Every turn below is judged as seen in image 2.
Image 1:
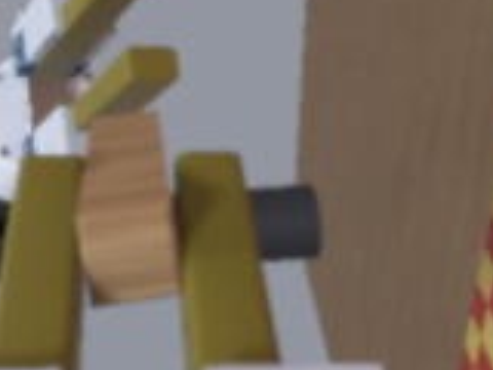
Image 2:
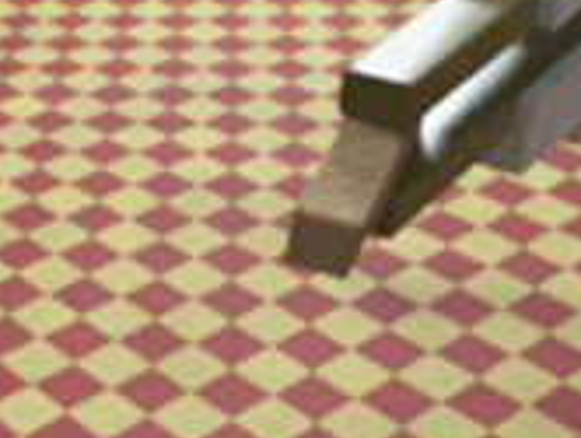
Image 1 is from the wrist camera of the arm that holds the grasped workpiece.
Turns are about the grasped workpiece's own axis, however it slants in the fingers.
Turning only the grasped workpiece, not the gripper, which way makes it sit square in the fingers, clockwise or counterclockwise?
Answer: counterclockwise
